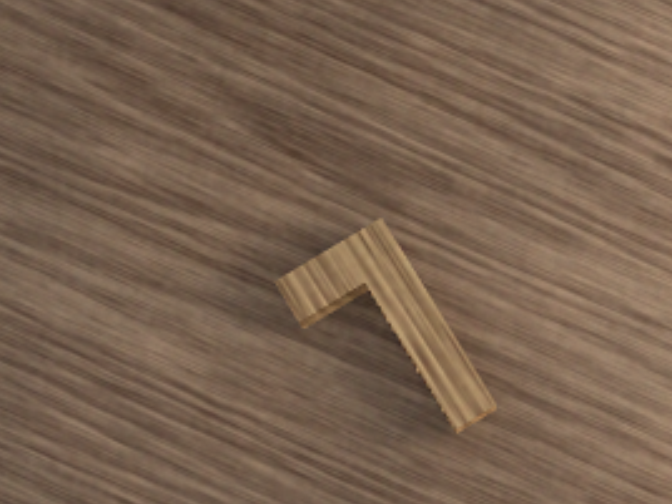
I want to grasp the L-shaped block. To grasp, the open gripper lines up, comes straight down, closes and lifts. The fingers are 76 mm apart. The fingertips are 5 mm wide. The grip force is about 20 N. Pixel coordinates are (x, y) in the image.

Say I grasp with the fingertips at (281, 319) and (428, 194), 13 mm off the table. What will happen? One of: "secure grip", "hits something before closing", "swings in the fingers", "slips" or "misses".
secure grip
